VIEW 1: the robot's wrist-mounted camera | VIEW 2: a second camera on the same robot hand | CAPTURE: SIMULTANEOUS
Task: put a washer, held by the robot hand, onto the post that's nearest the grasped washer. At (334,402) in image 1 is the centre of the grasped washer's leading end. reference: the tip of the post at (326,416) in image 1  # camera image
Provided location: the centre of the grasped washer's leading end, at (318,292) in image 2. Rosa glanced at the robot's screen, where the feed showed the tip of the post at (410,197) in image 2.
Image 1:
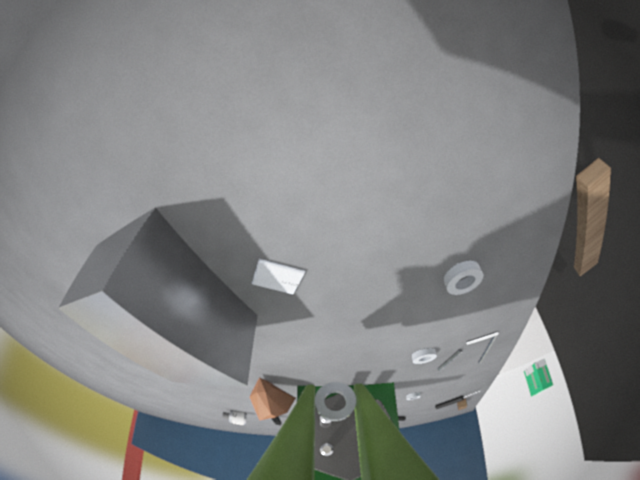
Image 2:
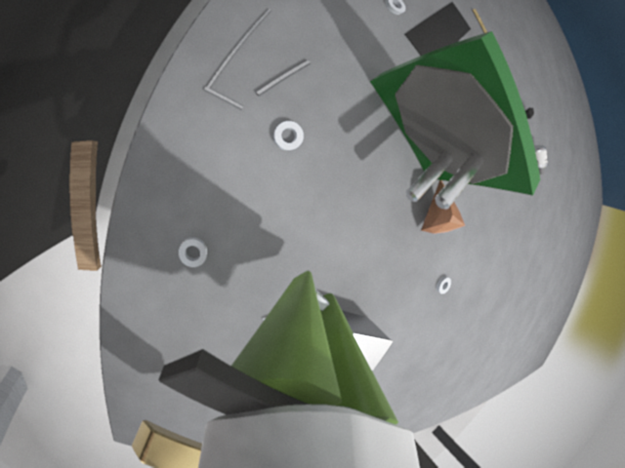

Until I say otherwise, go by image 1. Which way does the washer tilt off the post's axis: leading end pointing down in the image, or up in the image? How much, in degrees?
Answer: 0°
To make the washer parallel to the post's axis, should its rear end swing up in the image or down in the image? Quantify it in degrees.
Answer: 0°
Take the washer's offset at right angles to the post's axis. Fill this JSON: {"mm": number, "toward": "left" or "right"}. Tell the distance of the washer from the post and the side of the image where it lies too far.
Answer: {"mm": 1.9, "toward": "right"}
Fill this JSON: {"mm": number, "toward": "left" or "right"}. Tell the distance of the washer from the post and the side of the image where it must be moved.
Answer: {"mm": 1.9, "toward": "left"}
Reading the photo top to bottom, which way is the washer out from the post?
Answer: Toward the bottom
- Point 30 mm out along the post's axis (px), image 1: (327,410)
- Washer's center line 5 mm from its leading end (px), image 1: (335,400)
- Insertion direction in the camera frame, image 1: [0.00, 0.73, 0.68]
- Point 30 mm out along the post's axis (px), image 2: (378,231)
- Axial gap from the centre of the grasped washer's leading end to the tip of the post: 78.9 mm
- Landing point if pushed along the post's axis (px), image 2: (412,196)
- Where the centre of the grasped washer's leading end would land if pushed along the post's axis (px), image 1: (329,421)
